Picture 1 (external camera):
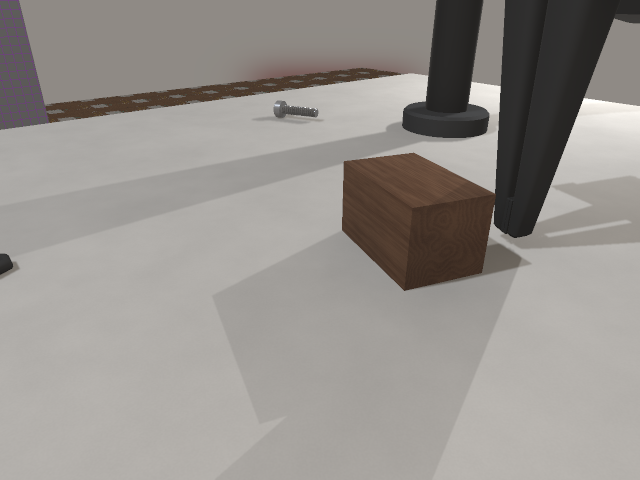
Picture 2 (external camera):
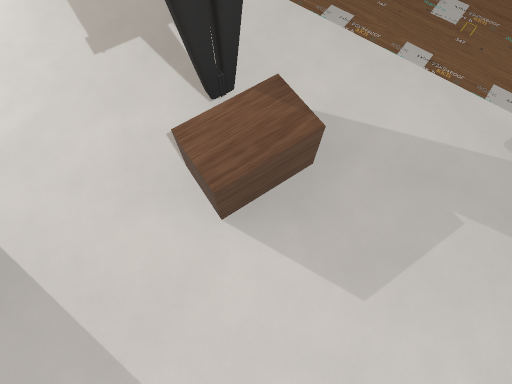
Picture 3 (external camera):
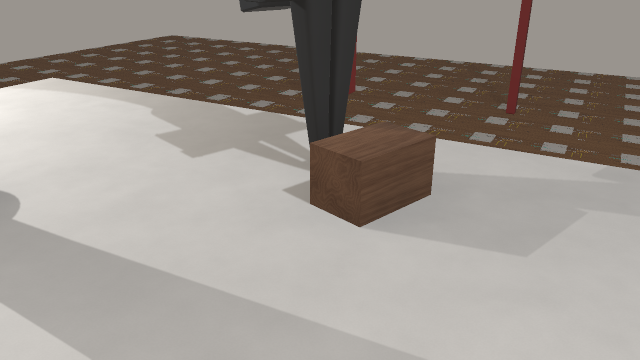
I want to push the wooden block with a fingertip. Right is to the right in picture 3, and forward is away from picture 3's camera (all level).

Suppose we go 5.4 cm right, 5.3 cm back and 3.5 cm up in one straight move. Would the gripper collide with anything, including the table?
Yes
